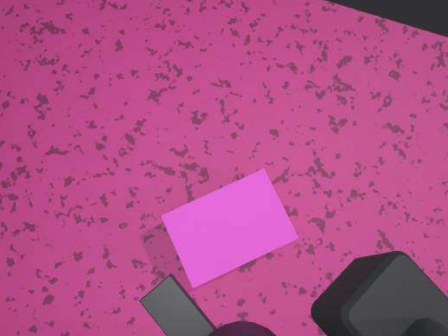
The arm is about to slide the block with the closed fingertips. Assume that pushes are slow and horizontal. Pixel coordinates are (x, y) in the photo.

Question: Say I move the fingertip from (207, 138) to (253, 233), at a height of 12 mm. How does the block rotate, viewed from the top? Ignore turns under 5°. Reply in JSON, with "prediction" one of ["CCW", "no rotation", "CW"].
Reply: {"prediction": "CW"}
